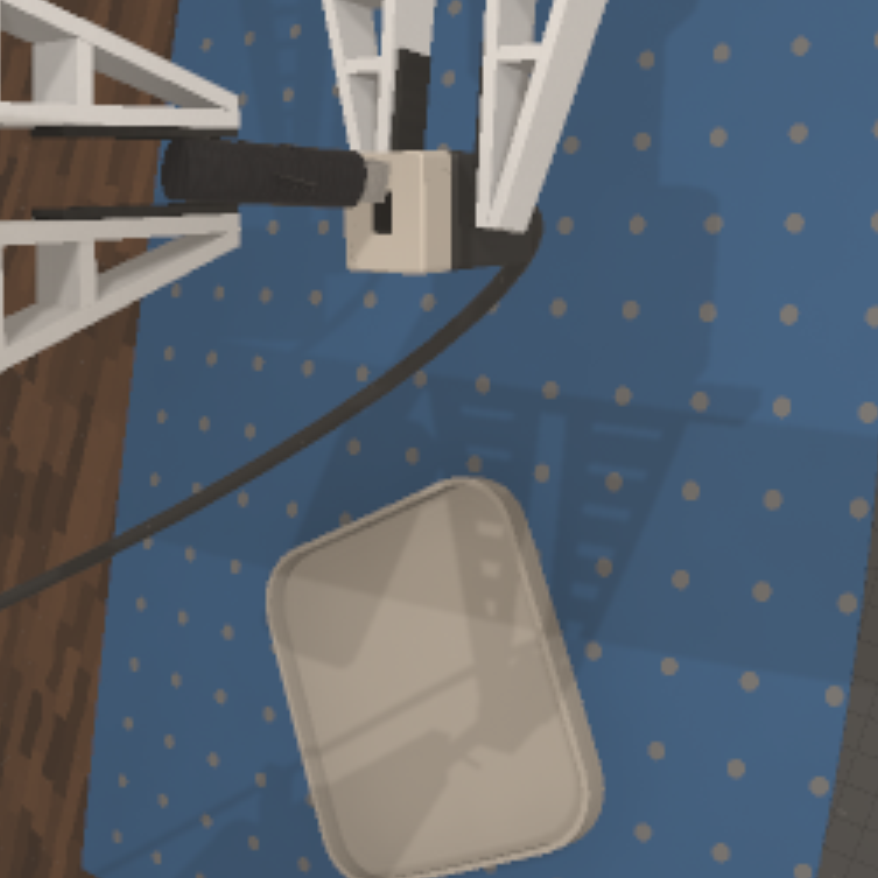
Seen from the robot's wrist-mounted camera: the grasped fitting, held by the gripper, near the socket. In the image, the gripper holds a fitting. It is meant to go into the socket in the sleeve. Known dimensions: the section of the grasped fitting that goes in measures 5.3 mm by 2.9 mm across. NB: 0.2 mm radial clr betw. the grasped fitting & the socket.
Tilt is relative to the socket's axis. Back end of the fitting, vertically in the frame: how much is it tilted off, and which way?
4°, up
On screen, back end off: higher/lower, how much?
Higher, 4°
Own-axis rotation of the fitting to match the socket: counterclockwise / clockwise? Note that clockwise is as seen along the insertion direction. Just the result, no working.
counterclockwise
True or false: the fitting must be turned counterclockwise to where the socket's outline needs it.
True
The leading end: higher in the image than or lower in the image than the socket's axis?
higher
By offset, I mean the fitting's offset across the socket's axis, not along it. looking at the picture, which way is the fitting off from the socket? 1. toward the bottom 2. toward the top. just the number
2
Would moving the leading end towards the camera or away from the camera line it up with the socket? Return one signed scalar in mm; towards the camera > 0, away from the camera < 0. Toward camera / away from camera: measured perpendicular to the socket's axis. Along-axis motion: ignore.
-0.3
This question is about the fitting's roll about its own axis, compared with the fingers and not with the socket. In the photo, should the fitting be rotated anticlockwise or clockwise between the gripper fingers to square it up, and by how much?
It should be rotated 11° anticlockwise between the fingers.
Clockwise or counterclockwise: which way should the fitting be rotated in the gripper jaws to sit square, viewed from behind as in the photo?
Counterclockwise
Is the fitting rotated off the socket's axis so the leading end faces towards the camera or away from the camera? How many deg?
towards, 6°
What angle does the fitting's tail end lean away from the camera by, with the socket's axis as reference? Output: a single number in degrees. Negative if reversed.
+6
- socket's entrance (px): (381, 212)
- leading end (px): (380, 181)
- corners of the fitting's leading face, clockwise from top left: (376, 159), (391, 163), (384, 203), (369, 198)
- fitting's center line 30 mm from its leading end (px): (196, 170)
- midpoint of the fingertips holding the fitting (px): (220, 170)
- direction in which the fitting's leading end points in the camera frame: [0.77, 0.04, 0.64]
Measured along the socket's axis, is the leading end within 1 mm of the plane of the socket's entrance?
yes
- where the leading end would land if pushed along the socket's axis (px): (382, 181)
